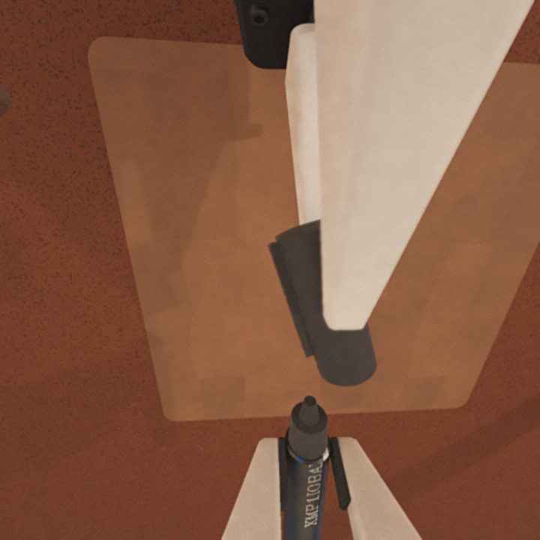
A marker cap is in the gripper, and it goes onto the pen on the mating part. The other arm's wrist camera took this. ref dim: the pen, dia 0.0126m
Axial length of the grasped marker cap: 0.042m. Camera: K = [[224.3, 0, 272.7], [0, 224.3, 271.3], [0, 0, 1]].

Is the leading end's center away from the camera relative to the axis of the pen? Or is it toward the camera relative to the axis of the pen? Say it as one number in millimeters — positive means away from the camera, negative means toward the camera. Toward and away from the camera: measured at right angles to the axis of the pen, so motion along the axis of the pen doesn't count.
+4

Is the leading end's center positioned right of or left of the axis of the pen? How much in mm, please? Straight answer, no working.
right, 9 mm

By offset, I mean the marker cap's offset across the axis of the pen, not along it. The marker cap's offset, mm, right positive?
9 mm

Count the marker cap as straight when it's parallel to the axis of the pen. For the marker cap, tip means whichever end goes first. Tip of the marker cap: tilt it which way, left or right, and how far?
17.7° to the left

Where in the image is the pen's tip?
[310, 400]

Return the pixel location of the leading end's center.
[346, 364]

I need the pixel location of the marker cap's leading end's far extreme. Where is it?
[345, 345]

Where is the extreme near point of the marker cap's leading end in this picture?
[347, 387]

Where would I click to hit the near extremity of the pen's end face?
[309, 405]

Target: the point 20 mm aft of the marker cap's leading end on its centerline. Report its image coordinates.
[329, 304]

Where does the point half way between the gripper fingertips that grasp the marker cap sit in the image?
[326, 297]

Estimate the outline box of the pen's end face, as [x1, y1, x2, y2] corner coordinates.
[303, 395, 316, 405]

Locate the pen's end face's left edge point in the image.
[304, 399]

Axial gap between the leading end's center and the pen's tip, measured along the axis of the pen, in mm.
13 mm

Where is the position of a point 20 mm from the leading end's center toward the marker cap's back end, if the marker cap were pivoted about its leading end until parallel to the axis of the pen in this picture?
[353, 301]

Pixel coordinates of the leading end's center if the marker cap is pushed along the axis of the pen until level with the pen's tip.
[342, 398]

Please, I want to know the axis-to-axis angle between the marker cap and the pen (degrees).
18.2 degrees
